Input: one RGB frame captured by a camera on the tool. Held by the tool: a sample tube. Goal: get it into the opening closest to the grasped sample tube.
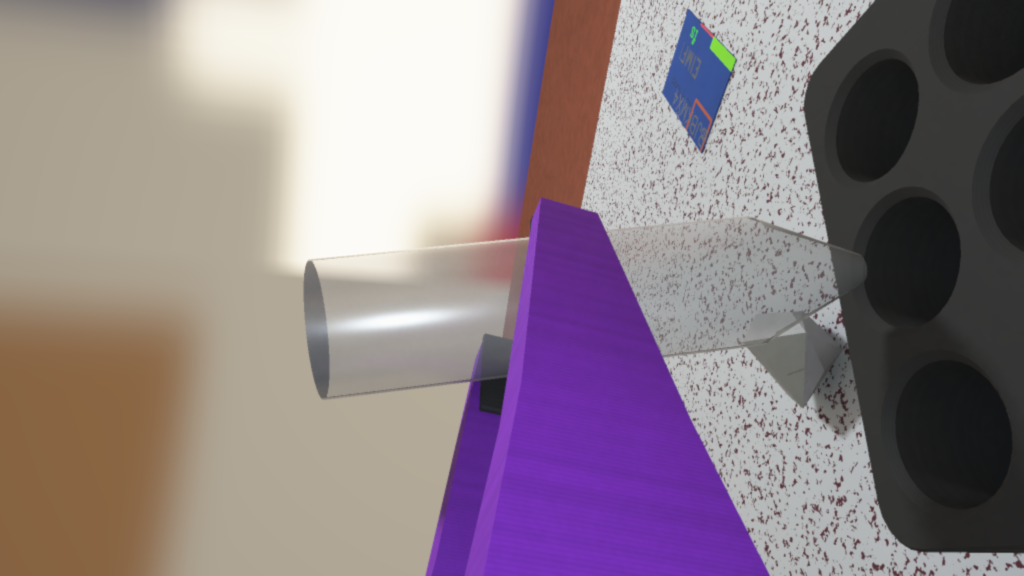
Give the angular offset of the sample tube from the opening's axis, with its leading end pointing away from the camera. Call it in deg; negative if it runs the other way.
-1.0
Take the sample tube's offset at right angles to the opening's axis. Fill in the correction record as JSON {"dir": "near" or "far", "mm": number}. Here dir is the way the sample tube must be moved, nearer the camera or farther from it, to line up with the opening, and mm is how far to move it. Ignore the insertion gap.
{"dir": "near", "mm": 4.3}
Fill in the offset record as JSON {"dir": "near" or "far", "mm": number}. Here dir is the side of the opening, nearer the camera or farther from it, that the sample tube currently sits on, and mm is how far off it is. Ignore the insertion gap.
{"dir": "far", "mm": 4.3}
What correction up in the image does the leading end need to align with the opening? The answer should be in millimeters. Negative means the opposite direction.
2.4
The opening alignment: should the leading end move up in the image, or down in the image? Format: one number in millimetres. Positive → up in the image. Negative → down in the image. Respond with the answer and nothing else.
2.4
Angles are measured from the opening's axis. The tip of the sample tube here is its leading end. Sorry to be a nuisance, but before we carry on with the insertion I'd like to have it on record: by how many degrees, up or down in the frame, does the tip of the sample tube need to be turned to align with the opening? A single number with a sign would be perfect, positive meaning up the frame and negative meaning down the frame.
-10.5°
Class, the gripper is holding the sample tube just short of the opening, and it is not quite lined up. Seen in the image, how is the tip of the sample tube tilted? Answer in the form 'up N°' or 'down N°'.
up 10.5°
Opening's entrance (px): (899, 261)
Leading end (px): (856, 269)
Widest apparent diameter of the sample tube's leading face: 32 px
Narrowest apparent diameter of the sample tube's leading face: 20 px
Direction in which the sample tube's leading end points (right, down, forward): [0.99, -0.11, 0.13]
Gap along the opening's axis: 7.1 mm
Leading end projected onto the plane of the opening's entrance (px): (884, 271)
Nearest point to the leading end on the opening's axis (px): (871, 259)
